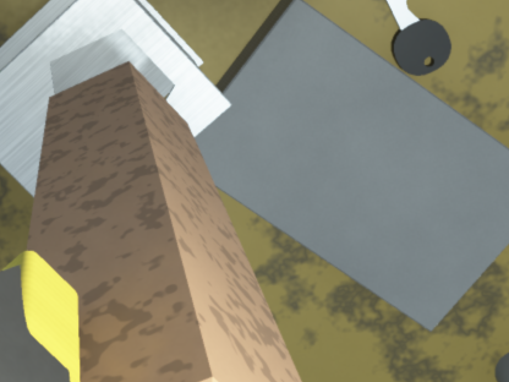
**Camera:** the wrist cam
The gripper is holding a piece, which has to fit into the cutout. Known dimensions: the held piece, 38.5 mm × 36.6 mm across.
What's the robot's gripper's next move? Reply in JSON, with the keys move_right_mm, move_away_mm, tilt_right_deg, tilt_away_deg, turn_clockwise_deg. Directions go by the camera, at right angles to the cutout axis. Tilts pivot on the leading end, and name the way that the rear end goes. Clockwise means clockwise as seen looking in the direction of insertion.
{"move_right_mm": 0.2, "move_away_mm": -0.1, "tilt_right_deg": 0, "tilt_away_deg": 1, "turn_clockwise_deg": 0}
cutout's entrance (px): (108, 93)
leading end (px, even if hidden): (113, 130)
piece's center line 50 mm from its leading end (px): (122, 197)
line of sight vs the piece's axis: 17.1°
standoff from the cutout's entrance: 0.0392 m
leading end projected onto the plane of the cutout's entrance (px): (108, 93)
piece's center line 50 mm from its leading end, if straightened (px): (124, 199)
